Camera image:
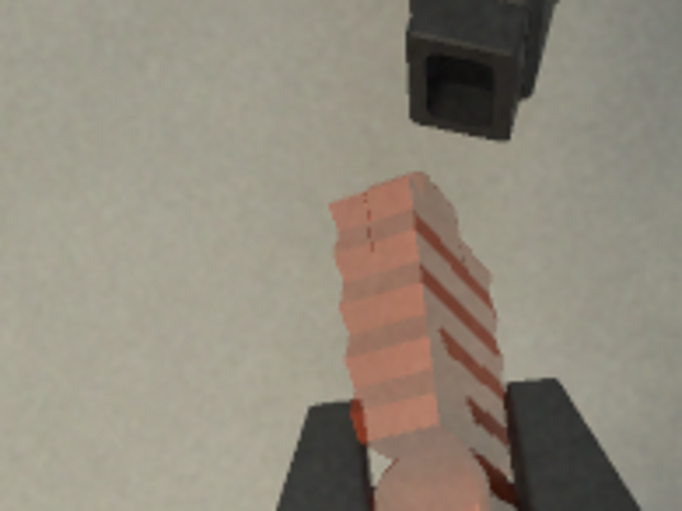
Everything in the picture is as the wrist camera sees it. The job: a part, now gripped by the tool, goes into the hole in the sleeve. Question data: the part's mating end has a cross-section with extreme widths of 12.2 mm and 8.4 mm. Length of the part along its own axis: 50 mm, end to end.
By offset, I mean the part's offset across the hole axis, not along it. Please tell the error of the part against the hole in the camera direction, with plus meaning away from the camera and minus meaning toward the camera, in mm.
+4.5 mm

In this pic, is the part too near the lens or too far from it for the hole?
Too far

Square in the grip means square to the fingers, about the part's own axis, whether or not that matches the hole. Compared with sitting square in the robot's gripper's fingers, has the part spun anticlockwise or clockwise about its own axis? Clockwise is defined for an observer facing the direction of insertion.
Anticlockwise

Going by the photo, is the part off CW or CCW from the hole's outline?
It's off 22° CCW.

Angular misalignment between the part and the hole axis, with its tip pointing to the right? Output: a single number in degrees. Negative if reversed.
-20

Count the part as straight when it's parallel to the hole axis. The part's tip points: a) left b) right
a

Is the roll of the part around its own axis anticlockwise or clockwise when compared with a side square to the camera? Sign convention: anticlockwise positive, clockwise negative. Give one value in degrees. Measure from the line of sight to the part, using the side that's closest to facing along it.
20
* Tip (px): (411, 200)
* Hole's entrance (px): (459, 92)
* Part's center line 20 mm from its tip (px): (429, 348)
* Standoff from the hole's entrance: 13.8 mm
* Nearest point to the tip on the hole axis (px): (434, 187)
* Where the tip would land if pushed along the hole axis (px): (437, 108)
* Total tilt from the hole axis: 20°
